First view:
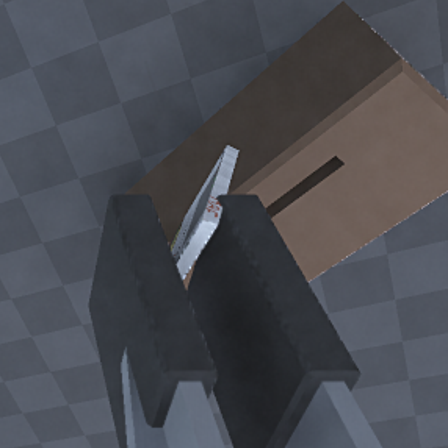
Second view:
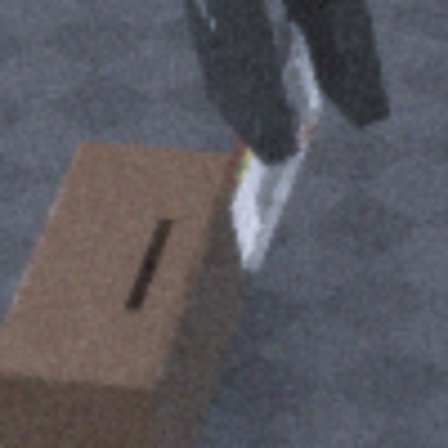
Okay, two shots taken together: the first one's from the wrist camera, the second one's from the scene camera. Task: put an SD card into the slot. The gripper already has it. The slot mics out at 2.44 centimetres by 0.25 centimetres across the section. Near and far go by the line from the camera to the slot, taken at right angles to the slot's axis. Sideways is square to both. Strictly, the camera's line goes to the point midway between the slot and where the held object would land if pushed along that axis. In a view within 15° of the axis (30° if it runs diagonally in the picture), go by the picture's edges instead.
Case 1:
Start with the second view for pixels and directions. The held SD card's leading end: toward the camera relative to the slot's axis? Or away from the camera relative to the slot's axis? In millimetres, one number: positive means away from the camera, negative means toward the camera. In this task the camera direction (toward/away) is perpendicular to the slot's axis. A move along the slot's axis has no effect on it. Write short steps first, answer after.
The second view: leading end at (240, 222), slot at (149, 264)
The first view: leading end at (199, 204), slot at (280, 204)
Let g be the gap along the axis, d the offset away from the second view's camera, and s the offset to the right in the second view
s ≈ 14.4 mm
In the second view it looks 5.8 mm out along the axis: 0.81 g + 0.59 d - 0.01 s = 5.8
In the first view it looks -12.2 mm across the axis (right is positive): -0.81 d - 0.58 s = -12.2
Solving: g = 3.9 mm, d = 4.8 mm
=> 4.8
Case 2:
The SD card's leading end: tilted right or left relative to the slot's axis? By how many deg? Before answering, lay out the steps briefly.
Leading end at (240, 222)
30 mm back along its center line: (299, 69)
If it were straight, that would be at (234, 60)
The difference has a component of 64.6 px right
At about 6.63 px/mm, that's 64.6 / 6.63 = 9.7 mm
Its rear end leans asin(9.7 / 30) = 19° that way, so its leading end points left
=> 19° left
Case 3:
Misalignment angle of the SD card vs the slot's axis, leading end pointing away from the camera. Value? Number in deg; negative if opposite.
1
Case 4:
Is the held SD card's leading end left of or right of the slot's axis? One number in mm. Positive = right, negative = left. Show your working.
Leading end at (240, 222), slot at (149, 264)
Gap along the axis ≈ 3.9 mm
Pushed straight in, it lands at (241, 242)
Its miss has a component of 92.3 px right
Scale that way ≈ 6.41 px/mm
Offset = 92.3 / 6.41 = 14.4 mm
=> 14.4
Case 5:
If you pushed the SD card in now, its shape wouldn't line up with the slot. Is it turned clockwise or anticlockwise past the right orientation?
It's turned anticlockwise past it.
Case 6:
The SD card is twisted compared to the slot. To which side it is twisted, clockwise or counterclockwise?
Counterclockwise
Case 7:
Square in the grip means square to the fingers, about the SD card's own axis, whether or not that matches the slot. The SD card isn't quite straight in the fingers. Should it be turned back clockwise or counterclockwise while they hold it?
It should be turned back counterclockwise, 18 degrees.
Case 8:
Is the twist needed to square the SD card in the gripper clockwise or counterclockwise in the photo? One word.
counterclockwise
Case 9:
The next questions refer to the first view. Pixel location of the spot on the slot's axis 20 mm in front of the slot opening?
(311, 273)
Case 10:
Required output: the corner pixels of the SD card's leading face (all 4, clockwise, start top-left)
(227, 144), (239, 150), (173, 258), (163, 253)
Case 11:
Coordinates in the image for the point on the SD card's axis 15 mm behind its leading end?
(186, 239)
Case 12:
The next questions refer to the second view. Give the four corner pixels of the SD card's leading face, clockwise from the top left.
(224, 173), (236, 175), (257, 271), (244, 269)
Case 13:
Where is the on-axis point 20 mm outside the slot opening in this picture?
(144, 158)
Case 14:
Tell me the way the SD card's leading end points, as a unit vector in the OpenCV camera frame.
[-0.27, 0.71, 0.65]
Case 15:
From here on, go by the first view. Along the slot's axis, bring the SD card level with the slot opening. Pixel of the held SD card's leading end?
(196, 192)
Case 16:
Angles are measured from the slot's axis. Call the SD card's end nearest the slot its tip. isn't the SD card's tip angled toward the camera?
no
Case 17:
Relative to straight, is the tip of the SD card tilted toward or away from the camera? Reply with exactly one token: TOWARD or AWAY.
AWAY
